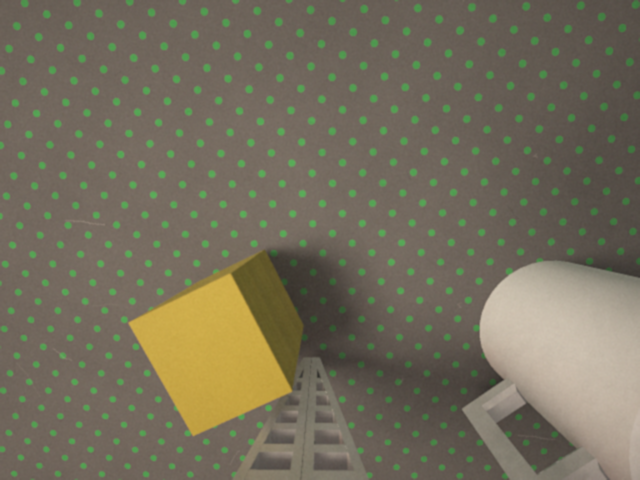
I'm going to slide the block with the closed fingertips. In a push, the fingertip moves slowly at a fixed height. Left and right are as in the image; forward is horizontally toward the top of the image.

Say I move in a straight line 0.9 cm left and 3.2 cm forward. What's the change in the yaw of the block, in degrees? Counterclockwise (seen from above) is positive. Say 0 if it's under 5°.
27
